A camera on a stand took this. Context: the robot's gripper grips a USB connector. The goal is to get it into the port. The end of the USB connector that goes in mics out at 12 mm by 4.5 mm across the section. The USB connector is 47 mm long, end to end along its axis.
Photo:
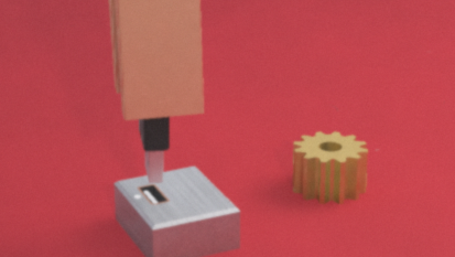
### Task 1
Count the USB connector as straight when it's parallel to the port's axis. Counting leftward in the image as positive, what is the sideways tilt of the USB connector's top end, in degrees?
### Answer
-2°
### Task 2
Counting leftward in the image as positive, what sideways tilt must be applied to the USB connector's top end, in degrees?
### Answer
2°
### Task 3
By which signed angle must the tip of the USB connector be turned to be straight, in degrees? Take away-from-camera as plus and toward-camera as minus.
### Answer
-4°
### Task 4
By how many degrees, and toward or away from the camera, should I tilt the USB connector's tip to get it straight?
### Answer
4 degrees, toward the camera.
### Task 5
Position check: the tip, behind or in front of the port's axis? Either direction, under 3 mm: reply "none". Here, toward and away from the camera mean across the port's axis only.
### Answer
none
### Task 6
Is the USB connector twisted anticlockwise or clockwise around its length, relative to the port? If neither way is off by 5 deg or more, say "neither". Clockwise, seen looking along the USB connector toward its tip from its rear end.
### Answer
Clockwise
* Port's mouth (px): (153, 194)
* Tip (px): (153, 173)
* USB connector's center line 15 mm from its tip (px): (154, 131)
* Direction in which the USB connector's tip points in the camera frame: [0.00, 0.88, 0.48]
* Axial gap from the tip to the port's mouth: 8 mm
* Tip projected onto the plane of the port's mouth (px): (154, 195)
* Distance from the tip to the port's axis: 1 mm
